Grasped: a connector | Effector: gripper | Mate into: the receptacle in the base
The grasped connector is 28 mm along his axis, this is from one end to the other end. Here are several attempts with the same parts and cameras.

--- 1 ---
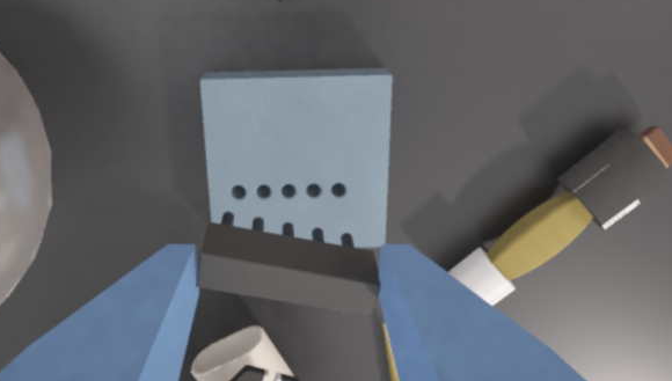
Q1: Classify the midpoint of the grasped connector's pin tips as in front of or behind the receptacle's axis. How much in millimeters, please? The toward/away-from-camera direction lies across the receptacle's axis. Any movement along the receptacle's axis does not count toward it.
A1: In front, 2.3 mm
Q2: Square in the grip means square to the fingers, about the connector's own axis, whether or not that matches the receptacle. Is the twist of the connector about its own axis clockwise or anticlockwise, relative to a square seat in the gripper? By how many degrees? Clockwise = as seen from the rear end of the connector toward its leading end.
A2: Clockwise, 12°
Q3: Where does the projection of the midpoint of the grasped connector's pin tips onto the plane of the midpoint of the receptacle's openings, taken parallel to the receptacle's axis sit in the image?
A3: [288, 184]
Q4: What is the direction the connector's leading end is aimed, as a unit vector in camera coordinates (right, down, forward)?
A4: [-0.01, -0.46, 0.89]
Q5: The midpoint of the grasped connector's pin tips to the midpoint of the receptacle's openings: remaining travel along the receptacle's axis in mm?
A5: 33.8 mm

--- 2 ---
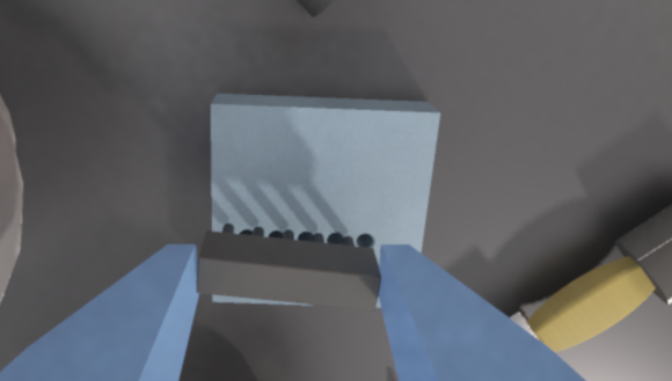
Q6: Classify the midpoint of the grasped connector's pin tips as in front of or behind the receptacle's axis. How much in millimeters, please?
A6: In front, 2.4 mm
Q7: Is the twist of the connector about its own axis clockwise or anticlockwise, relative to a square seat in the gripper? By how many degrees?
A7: Clockwise, 7°
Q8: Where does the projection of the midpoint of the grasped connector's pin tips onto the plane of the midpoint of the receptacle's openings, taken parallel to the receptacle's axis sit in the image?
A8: [288, 232]
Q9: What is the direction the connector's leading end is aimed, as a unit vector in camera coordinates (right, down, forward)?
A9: [0.00, -0.38, 0.92]
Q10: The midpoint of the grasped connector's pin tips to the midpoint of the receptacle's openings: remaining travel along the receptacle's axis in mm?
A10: 1.6 mm
